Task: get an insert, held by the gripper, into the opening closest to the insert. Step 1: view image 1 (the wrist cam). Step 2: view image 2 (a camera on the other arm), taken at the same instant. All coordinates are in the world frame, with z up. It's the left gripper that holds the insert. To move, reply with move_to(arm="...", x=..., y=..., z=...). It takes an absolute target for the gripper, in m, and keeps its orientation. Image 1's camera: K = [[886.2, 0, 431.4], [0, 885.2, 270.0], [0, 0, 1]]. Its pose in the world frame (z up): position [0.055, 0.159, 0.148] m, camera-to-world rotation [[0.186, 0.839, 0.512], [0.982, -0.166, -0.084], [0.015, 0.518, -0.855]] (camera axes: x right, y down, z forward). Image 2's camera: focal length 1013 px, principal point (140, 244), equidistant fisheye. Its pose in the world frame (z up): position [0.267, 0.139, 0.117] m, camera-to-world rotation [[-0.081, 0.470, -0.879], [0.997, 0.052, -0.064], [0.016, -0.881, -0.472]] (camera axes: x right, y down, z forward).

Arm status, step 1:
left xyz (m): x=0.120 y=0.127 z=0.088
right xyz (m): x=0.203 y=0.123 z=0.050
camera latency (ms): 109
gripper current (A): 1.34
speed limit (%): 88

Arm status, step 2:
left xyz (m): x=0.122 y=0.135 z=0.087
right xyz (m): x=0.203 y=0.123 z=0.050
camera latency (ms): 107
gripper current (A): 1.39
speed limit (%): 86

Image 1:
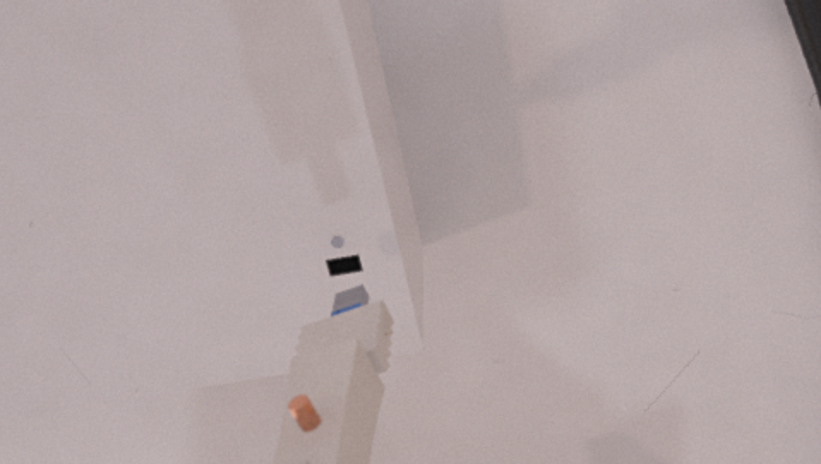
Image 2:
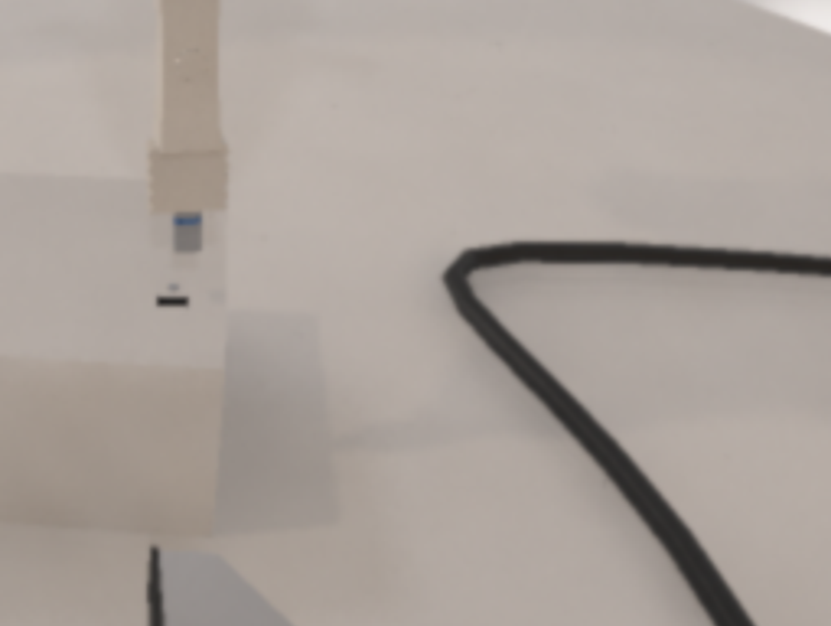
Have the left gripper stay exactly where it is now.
move_to(arm="left", x=0.122, y=0.135, z=0.087)
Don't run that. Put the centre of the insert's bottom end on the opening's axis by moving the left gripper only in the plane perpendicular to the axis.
move_to(arm="left", x=0.122, y=0.133, z=0.087)
